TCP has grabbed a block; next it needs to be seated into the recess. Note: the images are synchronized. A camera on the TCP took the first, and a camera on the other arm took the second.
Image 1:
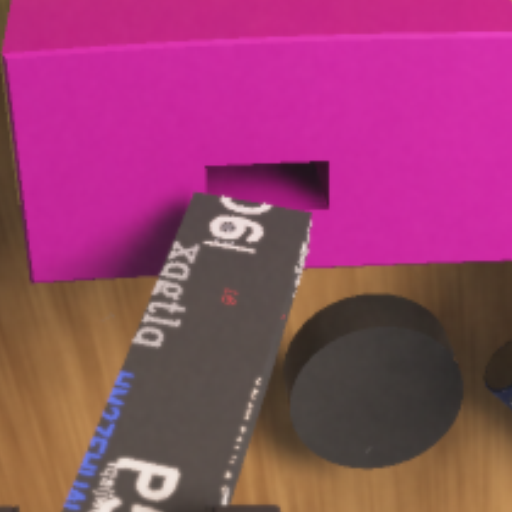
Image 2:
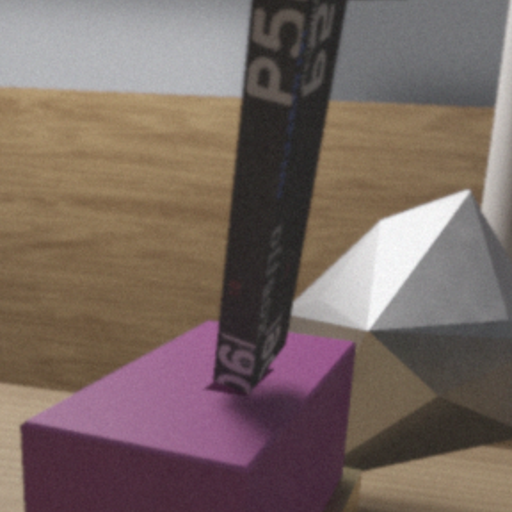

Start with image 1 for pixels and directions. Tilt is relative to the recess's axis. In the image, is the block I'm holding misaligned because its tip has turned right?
Yes

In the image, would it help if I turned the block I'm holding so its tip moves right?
No

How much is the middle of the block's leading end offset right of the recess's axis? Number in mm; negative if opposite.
-3.2

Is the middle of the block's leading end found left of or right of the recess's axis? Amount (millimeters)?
left, 3.2 mm

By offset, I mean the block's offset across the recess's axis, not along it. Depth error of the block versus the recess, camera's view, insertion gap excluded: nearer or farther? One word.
farther

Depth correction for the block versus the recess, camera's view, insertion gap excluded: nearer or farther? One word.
nearer

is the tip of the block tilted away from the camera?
no

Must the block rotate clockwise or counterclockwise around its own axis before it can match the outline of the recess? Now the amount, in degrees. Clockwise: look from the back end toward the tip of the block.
counterclockwise, 3°

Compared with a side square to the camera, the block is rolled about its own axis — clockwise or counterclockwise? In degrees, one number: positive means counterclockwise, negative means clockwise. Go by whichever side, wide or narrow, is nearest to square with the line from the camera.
13
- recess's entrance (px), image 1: x=268, y=187
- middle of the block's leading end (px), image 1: x=252, y=220
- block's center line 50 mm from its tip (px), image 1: x=154, y=492
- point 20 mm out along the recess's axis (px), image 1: x=284, y=260
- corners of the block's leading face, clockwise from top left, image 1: x=194, y=190, x=311, y=211, x=308, y=249, x=194, y=228
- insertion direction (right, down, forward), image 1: [0.05, -0.64, 0.77]
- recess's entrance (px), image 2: x=240, y=378
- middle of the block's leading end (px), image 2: x=250, y=362
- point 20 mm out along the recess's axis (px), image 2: x=246, y=271
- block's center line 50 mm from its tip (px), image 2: x=291, y=73
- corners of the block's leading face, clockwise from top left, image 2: x=252, y=333, x=286, y=345, x=248, y=395, x=212, y=380
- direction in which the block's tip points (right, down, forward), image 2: [-0.11, 0.77, 0.63]
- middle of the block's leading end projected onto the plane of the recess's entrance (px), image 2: x=249, y=385
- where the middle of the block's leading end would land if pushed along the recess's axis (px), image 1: x=249, y=205

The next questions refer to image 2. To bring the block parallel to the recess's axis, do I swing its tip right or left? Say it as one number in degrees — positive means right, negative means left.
4

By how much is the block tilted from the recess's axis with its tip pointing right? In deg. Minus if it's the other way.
-4
